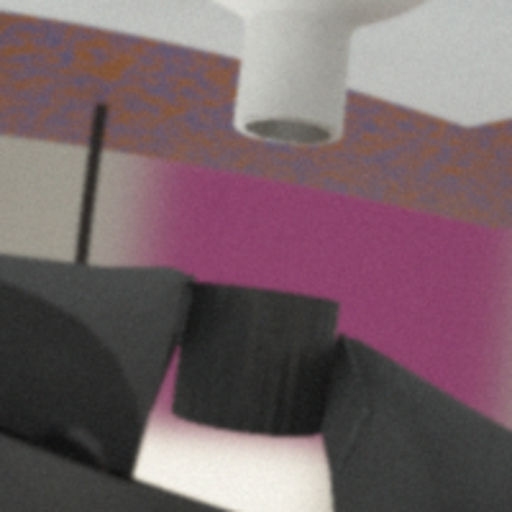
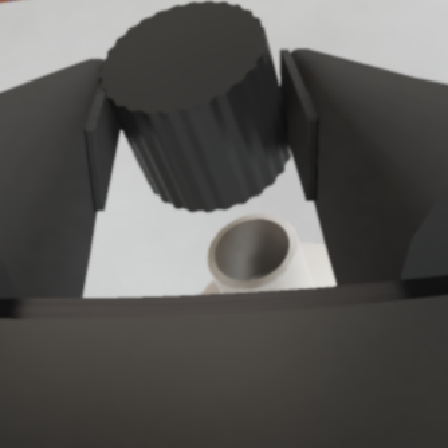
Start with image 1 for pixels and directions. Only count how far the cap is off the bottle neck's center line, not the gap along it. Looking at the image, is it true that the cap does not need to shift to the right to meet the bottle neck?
No
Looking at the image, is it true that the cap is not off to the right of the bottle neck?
Yes
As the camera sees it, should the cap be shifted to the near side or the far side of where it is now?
the far side
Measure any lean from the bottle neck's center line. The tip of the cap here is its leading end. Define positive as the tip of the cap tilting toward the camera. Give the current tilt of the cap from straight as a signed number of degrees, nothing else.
-2
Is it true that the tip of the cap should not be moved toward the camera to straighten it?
No
